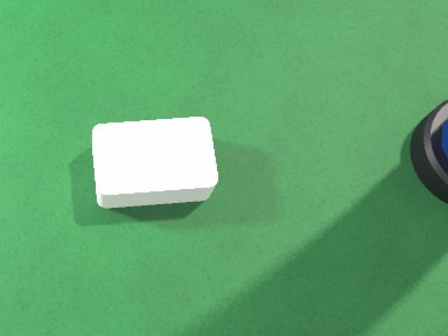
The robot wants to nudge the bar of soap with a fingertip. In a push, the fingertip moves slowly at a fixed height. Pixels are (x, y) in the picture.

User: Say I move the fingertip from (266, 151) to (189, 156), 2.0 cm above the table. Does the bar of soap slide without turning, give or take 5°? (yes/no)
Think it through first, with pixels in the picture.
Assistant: In the picture, it goes mostly left.
The center of mass is at (152, 163). Projected to the push's height, it's at (153, 158).
The push's line passes through the center of mass.
Pushing left, through the center of mass, slides it with almost no turn.
Answer: yes
